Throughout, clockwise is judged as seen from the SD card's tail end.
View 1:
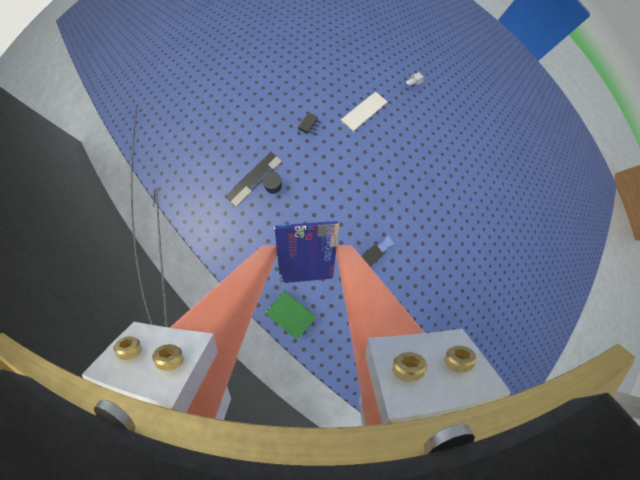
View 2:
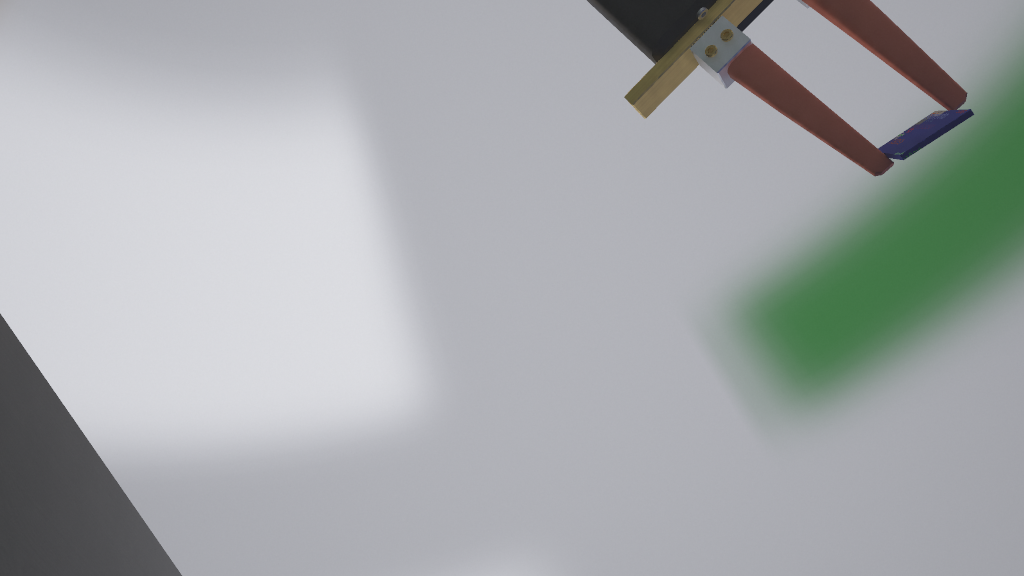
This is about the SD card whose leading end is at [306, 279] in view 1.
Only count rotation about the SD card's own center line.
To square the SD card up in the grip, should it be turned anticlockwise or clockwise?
Clockwise
